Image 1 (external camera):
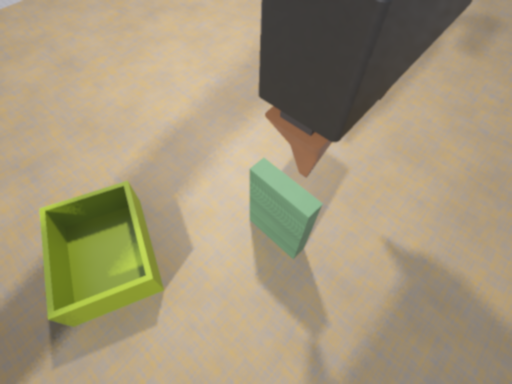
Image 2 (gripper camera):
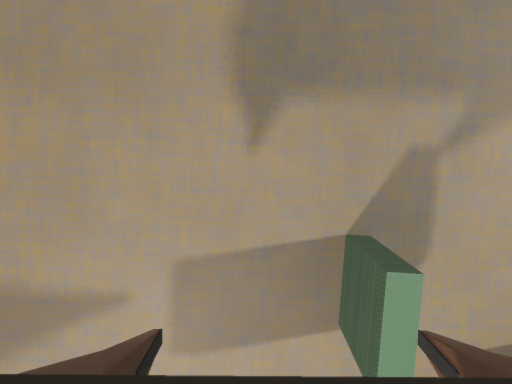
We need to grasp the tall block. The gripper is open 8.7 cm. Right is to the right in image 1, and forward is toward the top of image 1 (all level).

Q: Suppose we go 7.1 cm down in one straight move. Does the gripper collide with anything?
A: Yes.
